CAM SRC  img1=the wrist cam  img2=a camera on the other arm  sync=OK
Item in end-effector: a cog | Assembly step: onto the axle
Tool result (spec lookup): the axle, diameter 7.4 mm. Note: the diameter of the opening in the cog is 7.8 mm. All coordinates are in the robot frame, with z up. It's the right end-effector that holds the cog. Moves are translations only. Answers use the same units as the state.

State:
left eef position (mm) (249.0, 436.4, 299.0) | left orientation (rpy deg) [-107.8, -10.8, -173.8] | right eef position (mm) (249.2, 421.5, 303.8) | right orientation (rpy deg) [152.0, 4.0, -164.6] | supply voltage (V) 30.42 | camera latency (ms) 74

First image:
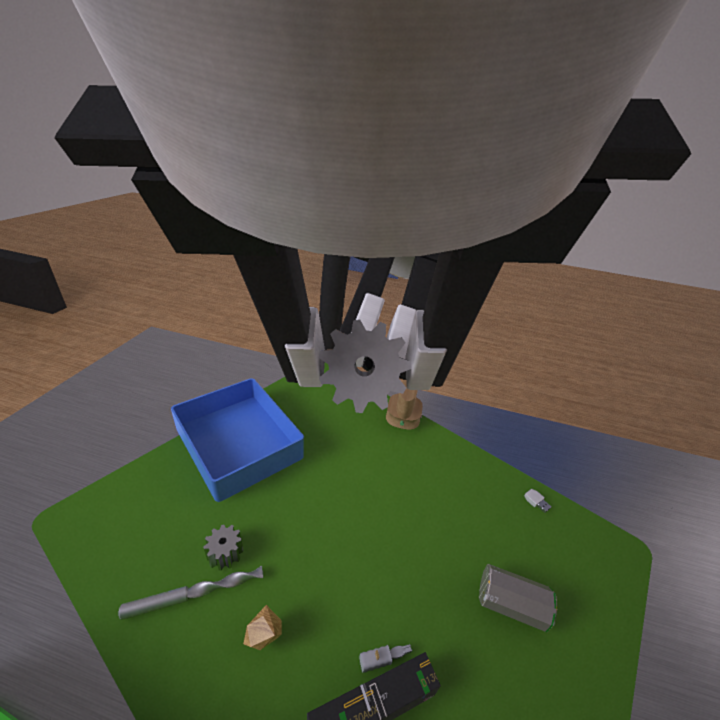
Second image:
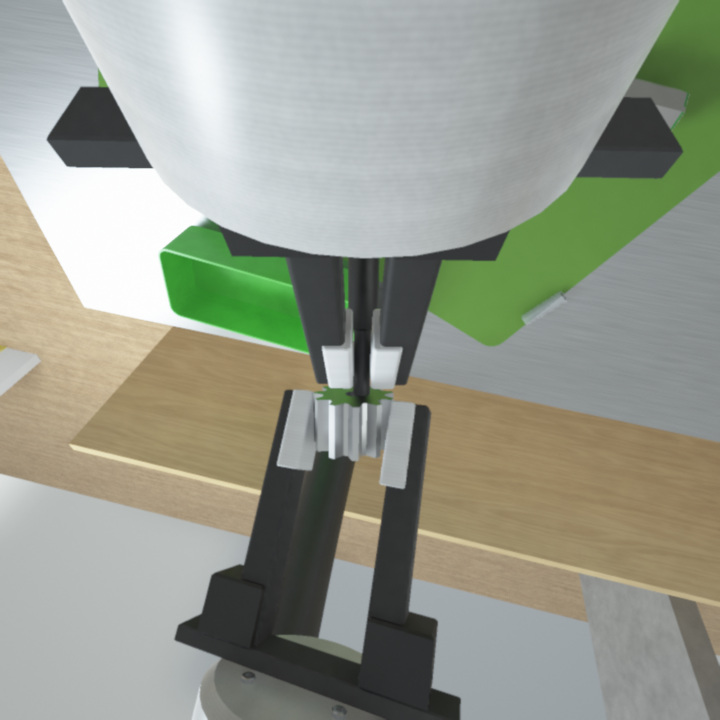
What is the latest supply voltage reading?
30.42 V
